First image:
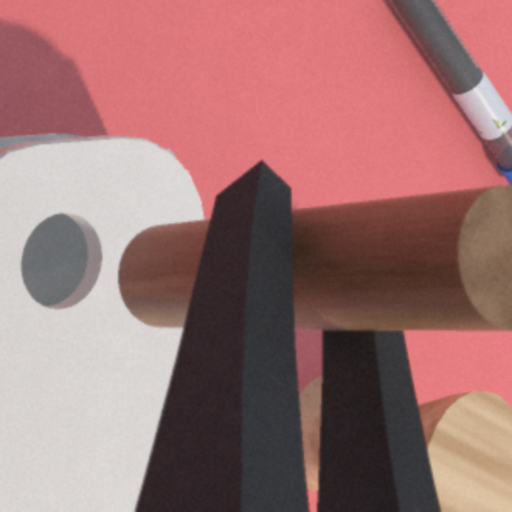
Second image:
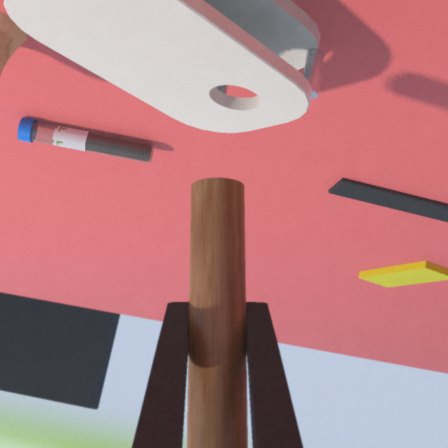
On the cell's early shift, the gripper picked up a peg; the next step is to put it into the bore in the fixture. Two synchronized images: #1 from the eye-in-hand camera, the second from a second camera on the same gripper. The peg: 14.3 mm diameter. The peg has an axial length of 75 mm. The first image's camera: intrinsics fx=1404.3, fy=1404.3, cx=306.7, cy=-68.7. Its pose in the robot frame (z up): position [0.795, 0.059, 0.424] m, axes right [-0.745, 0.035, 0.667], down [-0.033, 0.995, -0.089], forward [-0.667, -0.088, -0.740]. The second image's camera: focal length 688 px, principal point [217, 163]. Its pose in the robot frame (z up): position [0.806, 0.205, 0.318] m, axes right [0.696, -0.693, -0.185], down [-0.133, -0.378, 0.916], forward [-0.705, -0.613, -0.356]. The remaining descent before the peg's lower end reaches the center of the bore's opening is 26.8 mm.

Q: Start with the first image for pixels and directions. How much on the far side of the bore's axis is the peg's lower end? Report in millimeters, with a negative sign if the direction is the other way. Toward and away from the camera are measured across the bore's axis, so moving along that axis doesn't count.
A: 0.0
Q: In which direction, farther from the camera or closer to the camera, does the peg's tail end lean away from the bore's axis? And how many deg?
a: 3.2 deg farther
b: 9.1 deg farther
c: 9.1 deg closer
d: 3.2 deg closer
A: c
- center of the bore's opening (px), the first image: [62, 260]
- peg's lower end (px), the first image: [163, 275]
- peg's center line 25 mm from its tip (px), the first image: [254, 270]
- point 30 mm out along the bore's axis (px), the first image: [176, 278]
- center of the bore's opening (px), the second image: [234, 98]
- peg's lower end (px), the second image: [217, 186]
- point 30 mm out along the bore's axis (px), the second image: [215, 197]
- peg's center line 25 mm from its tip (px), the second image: [217, 279]
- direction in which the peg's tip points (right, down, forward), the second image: [0.00, -0.93, 0.36]
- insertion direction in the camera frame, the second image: [0.18, -0.92, 0.36]
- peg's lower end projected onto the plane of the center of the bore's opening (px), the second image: [235, 98]
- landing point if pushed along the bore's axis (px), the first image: [62, 260]
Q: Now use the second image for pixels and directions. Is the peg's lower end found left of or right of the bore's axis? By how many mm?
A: 0.1 mm right
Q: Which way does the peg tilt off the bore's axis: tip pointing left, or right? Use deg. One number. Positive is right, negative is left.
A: -10.6
